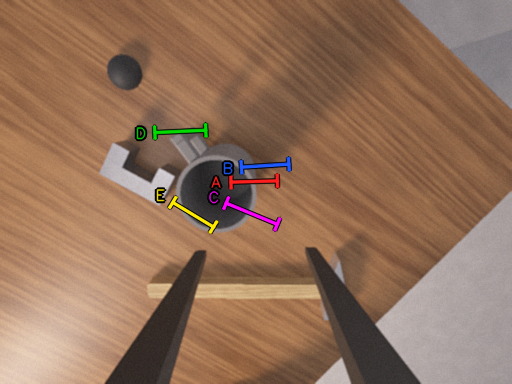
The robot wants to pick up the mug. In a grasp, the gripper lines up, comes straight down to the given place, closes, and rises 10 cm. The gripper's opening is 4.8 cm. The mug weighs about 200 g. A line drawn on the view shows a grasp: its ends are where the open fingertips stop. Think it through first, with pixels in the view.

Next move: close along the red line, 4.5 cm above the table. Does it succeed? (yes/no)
Open fingertips: [230, 182] and [277, 180]
Way in: clear.
The fingers overlap it by 4.9 cm from their tips.
Width at the pads: 0.3 cm
Once gripped, the pads press on it head-on.
Weight: about 200 g
Center of mass: [219, 176], 3.7 cm horizontally from the middle of where it's gripped
The pads can hold that.
Answer: yes
